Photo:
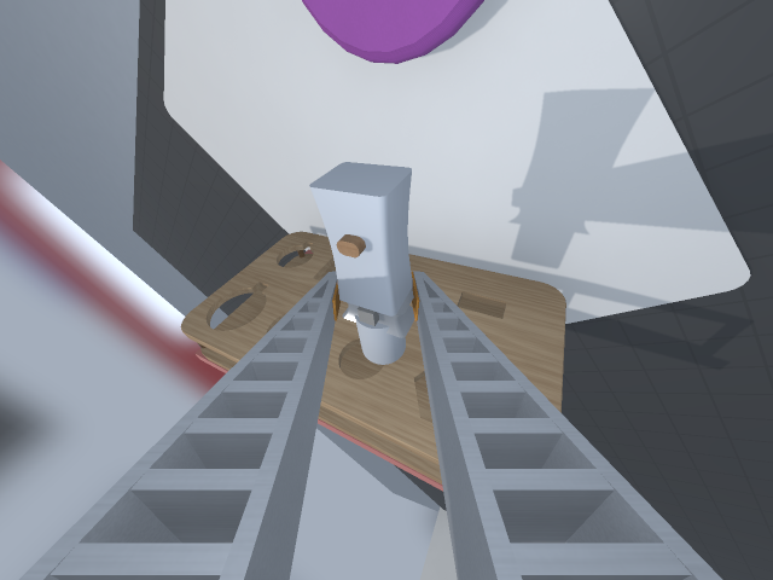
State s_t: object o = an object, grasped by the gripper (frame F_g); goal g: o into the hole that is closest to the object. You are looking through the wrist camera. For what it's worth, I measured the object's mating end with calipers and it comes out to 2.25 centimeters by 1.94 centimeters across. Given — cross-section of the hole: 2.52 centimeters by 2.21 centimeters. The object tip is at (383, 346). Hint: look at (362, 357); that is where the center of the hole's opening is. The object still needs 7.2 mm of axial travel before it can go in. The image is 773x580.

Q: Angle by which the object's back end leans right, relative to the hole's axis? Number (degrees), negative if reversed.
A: 0
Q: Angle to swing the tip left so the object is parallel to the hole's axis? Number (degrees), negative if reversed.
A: 0
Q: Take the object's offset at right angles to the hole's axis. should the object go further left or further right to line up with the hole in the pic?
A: further left
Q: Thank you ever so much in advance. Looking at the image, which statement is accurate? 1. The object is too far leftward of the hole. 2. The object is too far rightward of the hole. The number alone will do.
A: 2
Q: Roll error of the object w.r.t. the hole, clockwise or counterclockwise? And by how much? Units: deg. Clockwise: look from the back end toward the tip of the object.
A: 0°
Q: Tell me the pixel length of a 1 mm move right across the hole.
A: 2.2
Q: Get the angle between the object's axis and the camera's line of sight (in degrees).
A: 35°
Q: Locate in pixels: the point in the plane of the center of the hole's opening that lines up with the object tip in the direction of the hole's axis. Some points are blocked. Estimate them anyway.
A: (385, 355)
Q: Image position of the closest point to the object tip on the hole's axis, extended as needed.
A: (360, 348)
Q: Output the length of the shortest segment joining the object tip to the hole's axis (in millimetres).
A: 10.7 mm
